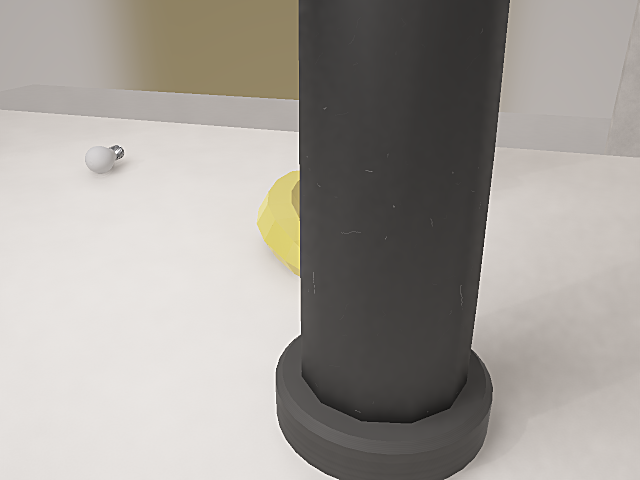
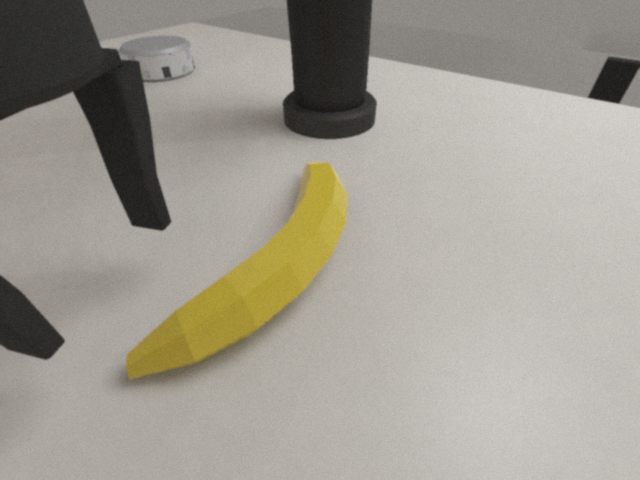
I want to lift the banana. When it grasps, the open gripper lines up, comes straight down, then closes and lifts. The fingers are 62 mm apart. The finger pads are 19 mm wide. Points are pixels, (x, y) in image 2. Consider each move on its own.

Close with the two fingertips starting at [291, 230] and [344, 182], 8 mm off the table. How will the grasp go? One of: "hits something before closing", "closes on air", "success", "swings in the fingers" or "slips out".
hits something before closing

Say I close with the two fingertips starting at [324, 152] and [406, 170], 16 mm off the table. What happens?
The fingers miss it, and close on air.

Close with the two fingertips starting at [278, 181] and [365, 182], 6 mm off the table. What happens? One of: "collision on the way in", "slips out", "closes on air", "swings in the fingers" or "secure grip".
secure grip

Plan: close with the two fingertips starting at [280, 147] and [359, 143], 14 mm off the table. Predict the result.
The fingers miss it, and close on air.

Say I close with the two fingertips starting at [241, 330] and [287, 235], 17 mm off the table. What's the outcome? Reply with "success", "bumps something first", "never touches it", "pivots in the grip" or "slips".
bumps something first

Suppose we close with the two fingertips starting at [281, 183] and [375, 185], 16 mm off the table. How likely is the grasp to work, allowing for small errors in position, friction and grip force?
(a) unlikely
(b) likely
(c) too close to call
c
